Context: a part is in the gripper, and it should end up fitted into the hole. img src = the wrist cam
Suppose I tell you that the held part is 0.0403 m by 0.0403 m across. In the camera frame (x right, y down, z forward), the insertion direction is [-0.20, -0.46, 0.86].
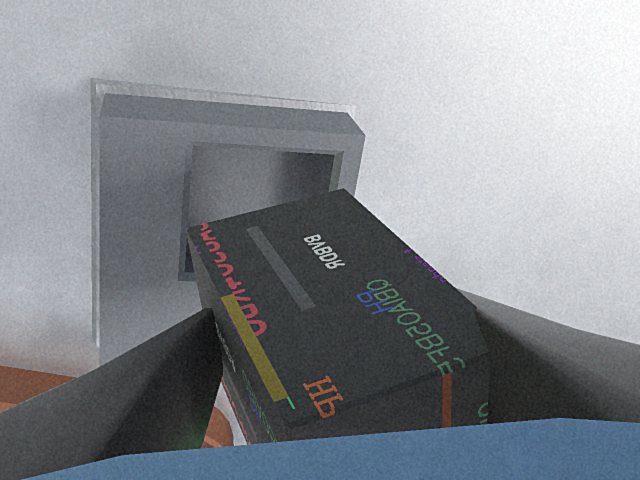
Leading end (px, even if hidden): (276, 276)
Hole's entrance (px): (258, 217)
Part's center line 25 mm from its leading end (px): (312, 329)
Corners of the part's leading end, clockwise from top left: (188, 228), (340, 190), (349, 316), (214, 358)
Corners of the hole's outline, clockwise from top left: (193, 148), (336, 157), (316, 277), (184, 275)
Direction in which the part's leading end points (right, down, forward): [-0.37, -0.42, 0.83]
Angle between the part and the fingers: 28°
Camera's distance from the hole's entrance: 20.0 cm
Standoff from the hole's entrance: 0.033 m
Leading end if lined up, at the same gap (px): (275, 275)
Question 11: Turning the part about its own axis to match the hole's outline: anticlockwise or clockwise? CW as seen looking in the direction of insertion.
Clockwise
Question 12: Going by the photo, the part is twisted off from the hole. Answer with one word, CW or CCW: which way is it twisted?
CCW
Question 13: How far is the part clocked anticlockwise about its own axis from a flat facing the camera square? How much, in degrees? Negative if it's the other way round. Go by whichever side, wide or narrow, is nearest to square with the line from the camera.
-22
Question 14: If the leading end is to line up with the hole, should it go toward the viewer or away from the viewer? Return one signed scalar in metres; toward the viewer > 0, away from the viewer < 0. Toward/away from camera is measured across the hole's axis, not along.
0.000
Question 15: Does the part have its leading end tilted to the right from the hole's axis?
No
